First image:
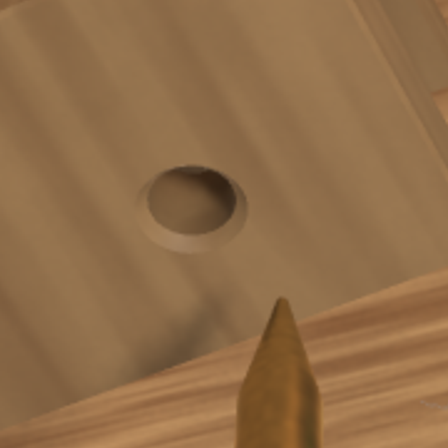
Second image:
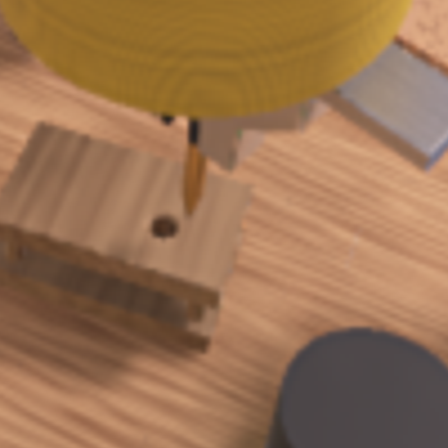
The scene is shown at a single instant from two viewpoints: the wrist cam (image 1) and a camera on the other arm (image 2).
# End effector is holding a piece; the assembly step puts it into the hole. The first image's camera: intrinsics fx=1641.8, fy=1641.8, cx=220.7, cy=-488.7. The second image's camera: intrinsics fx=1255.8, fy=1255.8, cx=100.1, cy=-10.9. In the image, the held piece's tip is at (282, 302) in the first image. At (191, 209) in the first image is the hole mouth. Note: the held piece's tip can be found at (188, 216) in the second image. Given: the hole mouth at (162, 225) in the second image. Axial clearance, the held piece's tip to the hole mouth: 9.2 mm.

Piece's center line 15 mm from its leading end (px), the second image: (194, 172)
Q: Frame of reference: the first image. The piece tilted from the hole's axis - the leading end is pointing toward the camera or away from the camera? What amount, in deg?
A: 2° away
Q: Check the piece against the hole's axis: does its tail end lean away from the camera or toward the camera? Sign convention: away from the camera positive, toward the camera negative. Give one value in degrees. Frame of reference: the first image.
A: -2
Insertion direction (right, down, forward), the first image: [0.00, -0.36, 0.93]
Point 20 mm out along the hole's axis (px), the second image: (171, 172)
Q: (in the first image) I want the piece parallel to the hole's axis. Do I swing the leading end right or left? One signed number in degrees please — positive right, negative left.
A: -3
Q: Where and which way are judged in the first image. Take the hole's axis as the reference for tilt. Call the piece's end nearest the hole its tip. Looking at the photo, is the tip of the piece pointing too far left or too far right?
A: It's pointing too far right.
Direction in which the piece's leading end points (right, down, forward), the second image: [-0.06, 0.79, 0.61]
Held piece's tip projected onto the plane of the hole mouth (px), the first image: (278, 202)
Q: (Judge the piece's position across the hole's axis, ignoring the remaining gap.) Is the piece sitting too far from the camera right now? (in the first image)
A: No
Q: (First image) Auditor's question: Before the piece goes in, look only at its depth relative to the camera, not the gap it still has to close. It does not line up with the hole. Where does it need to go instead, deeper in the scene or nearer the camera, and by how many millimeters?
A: Deeper in the scene, 0.6 mm
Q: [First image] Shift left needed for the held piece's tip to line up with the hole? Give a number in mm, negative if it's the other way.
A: 6.5
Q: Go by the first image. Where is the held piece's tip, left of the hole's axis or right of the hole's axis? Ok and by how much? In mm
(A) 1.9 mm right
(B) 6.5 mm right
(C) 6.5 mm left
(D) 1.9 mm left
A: B
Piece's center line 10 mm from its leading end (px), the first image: (279, 425)
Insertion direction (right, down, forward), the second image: [-0.08, 0.75, 0.65]
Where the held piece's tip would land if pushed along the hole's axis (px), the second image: (183, 239)
